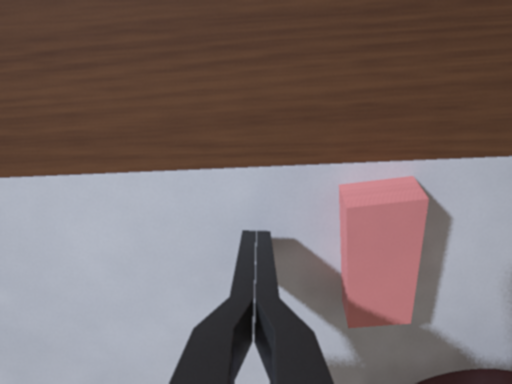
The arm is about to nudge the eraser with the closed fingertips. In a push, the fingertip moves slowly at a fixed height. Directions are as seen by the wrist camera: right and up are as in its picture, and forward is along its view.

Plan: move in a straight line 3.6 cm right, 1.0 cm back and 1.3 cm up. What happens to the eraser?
It slides, and turns clockwise by about 25° (seen from above).
